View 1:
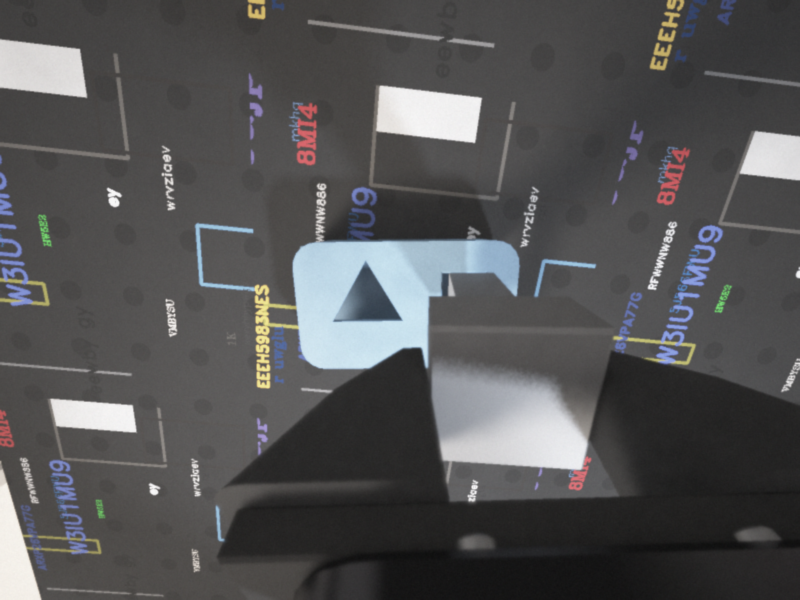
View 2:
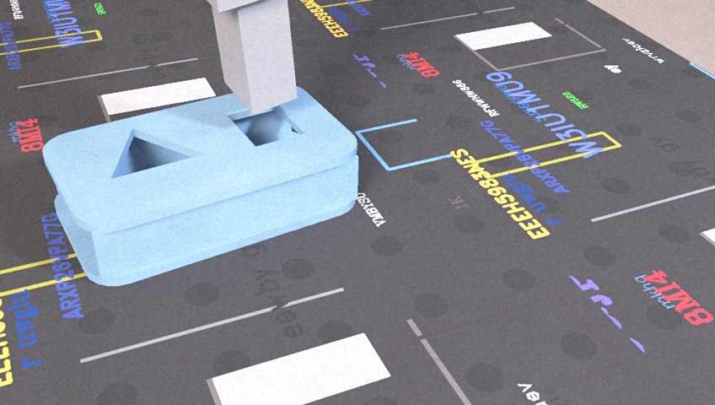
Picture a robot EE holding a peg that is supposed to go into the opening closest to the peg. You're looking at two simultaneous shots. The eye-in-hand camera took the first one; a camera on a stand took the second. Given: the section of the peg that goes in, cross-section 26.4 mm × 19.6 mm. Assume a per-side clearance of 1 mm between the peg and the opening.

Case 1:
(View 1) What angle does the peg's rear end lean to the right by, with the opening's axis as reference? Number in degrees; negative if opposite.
-6

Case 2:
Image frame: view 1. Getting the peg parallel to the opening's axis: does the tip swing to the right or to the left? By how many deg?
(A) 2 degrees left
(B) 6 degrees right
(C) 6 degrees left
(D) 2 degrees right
C

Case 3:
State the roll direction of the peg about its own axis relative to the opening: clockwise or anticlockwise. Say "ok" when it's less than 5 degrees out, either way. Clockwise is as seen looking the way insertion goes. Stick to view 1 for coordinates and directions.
ok

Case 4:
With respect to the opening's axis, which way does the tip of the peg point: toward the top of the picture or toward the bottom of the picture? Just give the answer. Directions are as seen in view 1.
up

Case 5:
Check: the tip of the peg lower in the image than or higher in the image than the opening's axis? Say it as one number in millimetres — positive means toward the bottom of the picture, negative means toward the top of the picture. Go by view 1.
-3.4

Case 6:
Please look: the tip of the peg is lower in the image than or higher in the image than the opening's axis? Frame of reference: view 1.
higher

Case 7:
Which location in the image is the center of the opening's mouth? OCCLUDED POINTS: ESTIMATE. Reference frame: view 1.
(463, 300)

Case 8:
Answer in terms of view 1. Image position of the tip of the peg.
(469, 300)

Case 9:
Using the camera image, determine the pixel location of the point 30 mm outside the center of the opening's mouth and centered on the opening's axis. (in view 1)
(479, 318)

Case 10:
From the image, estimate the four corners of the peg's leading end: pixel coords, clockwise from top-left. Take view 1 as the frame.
(450, 274), (491, 273), (487, 325), (449, 324)

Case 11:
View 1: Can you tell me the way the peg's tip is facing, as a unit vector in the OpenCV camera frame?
[0.10, -0.32, 0.94]

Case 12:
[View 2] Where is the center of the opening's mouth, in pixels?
(265, 122)

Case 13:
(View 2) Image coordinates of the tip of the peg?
(260, 91)

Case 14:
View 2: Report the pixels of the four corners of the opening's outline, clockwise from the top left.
(227, 113), (274, 102), (305, 132), (256, 145)

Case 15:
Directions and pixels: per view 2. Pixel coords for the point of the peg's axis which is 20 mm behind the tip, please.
(254, 48)

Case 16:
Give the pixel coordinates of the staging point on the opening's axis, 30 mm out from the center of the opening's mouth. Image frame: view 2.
(262, 55)

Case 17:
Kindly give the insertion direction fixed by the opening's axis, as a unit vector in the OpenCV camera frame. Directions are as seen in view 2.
[-0.02, 0.81, 0.58]

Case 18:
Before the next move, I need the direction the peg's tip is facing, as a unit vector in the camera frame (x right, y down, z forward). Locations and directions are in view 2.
[0.03, 0.73, 0.68]

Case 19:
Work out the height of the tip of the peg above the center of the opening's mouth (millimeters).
12.9

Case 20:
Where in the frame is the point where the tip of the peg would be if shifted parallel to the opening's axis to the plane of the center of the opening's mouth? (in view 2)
(262, 119)

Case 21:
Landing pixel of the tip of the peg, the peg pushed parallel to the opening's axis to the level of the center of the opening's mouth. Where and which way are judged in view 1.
(463, 294)
